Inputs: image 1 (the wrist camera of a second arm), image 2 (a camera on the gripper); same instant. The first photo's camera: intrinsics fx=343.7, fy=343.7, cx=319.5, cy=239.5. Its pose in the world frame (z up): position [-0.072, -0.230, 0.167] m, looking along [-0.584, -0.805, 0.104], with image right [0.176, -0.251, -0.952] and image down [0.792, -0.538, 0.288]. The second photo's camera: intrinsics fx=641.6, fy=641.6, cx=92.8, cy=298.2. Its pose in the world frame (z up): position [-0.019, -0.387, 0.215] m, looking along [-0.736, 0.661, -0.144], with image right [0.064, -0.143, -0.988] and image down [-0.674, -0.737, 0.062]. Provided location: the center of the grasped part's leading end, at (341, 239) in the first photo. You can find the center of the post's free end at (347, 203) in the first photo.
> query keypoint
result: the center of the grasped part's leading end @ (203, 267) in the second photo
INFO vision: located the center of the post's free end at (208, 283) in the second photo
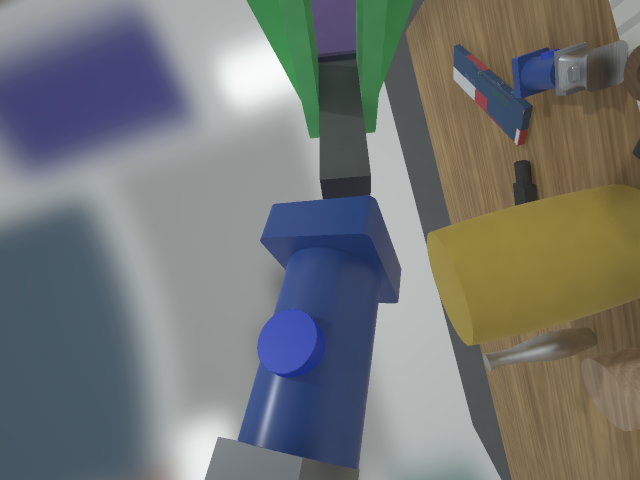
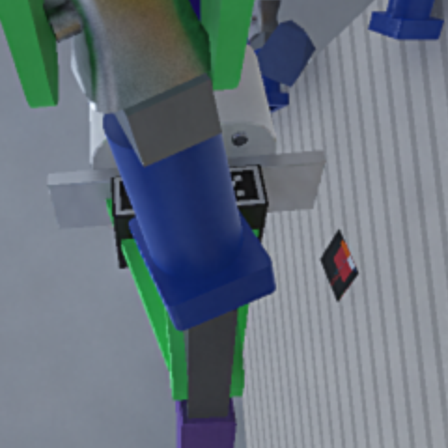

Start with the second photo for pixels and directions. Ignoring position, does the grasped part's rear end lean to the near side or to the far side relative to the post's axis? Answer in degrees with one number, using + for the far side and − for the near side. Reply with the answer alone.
-2
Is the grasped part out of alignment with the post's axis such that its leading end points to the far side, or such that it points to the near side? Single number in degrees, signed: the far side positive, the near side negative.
2
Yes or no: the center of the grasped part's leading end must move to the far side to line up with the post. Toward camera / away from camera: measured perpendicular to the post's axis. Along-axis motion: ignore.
Yes
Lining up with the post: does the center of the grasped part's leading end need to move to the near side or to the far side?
Far side
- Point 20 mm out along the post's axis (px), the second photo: (211, 218)
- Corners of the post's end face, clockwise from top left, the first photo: (319, 179), (371, 175), (370, 223), (327, 226)
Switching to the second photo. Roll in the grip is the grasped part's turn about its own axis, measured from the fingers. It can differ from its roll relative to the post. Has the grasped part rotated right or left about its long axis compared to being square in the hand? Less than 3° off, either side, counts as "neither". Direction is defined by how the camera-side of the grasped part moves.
Right
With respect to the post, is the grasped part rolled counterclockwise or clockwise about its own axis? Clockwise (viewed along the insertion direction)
Counterclockwise
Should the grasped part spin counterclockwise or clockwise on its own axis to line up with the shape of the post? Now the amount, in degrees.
15° clockwise
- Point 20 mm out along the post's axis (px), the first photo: (352, 281)
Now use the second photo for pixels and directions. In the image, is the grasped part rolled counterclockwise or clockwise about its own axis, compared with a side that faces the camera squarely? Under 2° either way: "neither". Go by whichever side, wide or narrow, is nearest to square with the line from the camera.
Counterclockwise
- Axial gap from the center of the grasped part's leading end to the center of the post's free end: 8.2 mm
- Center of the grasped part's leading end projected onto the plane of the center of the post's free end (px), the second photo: (202, 292)
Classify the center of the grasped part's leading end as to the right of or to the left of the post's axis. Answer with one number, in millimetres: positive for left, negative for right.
1.4
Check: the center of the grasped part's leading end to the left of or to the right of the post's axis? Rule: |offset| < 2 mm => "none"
none
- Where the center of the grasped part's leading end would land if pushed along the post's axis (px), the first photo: (339, 210)
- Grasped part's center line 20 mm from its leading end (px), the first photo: (324, 325)
